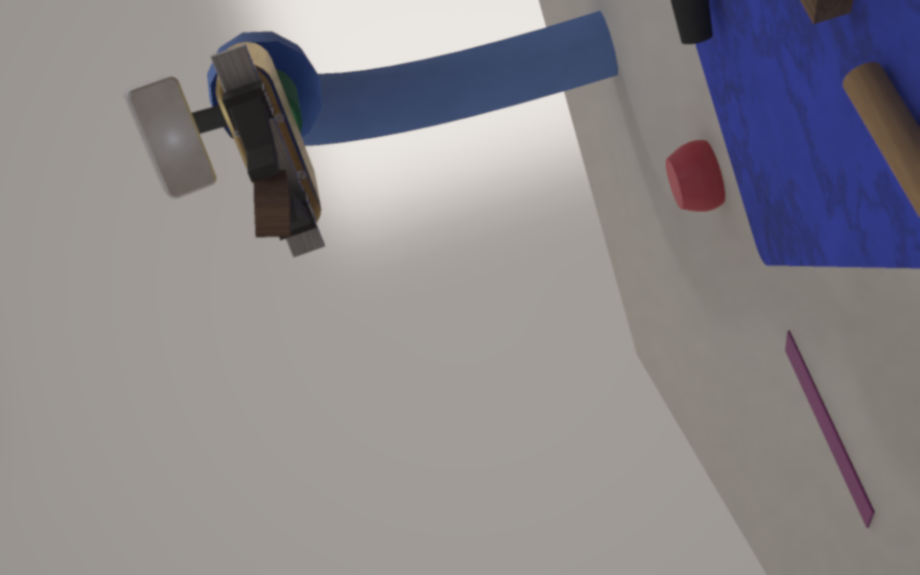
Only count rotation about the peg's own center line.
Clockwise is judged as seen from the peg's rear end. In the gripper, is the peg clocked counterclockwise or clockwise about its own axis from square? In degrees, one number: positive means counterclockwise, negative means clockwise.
18.9

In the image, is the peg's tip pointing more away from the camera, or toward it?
Toward
